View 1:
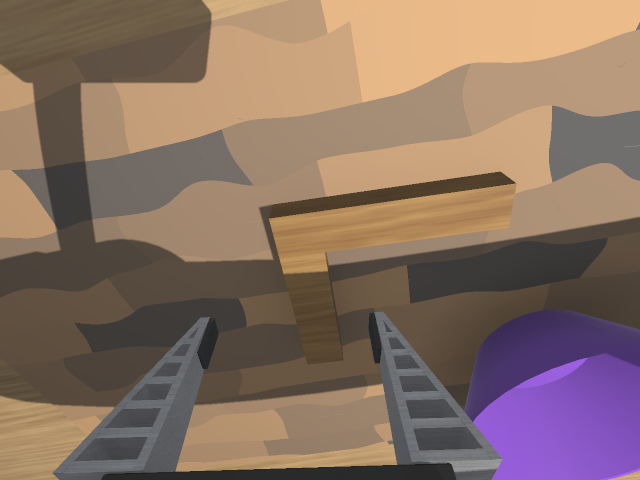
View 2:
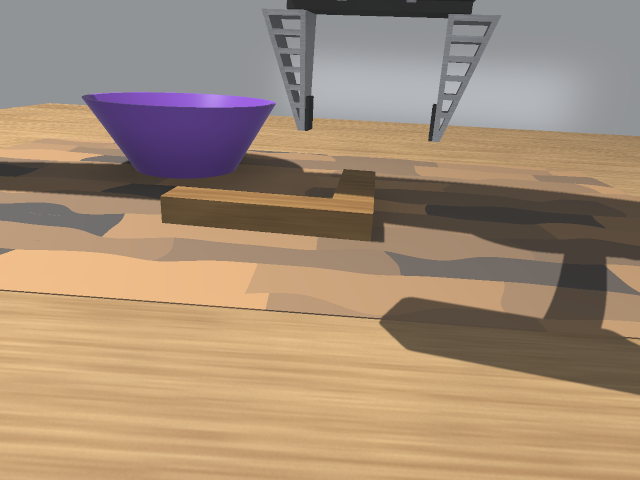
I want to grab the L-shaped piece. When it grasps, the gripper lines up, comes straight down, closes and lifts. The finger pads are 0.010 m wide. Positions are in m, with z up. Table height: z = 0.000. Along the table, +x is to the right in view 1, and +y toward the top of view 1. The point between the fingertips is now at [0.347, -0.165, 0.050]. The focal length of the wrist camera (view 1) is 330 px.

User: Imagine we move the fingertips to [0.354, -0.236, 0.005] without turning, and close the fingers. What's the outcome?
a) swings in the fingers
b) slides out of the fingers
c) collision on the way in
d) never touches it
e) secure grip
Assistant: e

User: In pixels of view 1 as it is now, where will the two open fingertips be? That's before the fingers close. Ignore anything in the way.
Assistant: [263, 350] and [362, 347]

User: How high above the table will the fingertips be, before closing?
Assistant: 0.005 m

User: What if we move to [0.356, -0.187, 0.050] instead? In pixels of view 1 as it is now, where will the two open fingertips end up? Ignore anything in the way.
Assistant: [244, 358] and [384, 353]

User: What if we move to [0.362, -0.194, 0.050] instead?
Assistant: [259, 368] and [396, 363]
